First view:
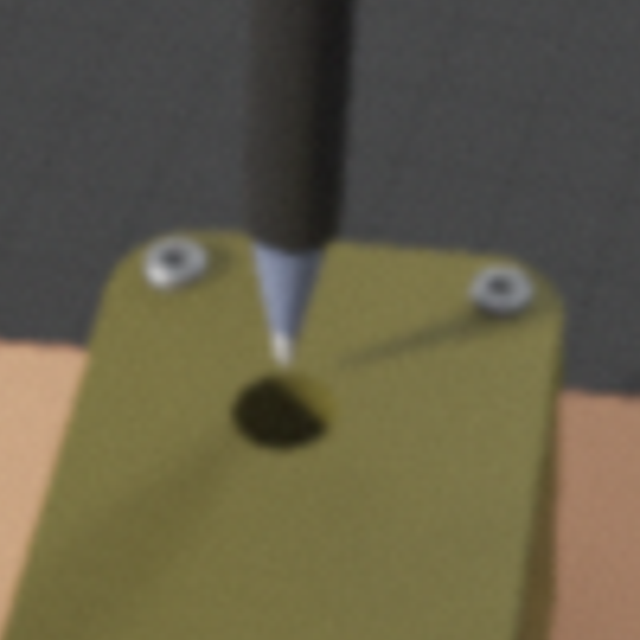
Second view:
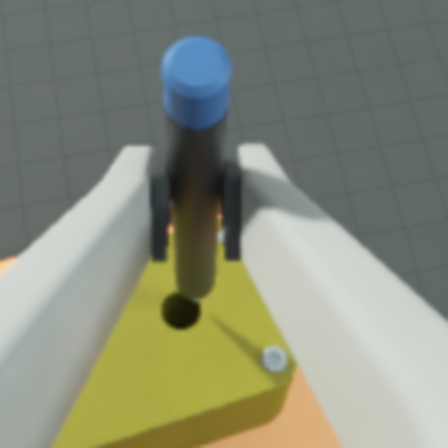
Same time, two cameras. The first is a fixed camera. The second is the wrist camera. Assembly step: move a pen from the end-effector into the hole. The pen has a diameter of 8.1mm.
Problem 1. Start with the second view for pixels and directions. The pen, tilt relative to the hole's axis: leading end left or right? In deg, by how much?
0°

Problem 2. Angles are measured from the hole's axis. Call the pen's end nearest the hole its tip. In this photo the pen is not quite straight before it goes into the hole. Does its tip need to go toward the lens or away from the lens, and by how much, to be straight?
Toward the lens, 4°

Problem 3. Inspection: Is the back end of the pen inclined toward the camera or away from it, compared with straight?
The back end is inclined 4° toward the camera.

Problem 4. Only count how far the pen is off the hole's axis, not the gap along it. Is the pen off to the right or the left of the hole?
It's off to the right.

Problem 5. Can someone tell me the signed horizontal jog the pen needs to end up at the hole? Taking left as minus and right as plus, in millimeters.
-3.0 mm
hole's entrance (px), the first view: (284, 411)
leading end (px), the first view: (285, 362)
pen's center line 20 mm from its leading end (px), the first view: (294, 182)
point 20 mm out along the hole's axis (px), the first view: (278, 228)
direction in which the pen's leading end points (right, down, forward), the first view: [-0.08, 0.83, 0.55]
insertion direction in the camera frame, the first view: [-0.02, 0.85, 0.53]
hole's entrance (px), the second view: (181, 310)
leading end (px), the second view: (195, 300)
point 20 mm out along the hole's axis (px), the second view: (179, 278)
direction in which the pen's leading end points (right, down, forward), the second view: [-0.03, 0.44, 0.90]
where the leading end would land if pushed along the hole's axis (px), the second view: (195, 303)
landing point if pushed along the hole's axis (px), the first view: (286, 382)

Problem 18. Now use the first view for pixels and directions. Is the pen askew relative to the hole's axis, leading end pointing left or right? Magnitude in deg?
left, 3°
